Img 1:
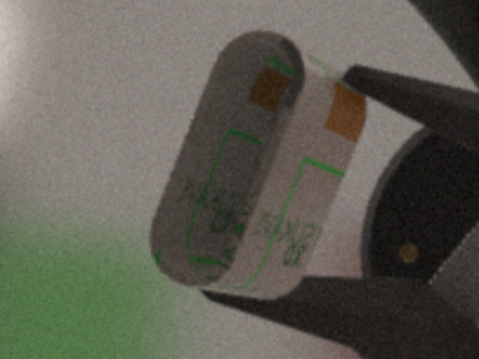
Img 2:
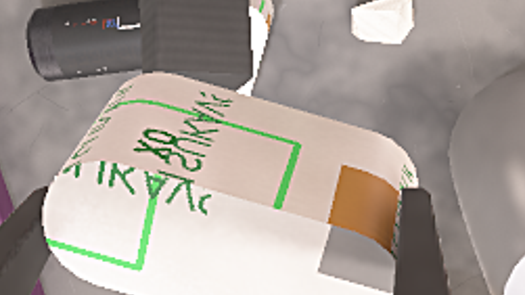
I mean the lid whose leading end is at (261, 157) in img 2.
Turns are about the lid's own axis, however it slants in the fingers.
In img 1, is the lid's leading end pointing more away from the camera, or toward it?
toward

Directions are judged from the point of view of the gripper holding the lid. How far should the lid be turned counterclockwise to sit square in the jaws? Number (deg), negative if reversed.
+17
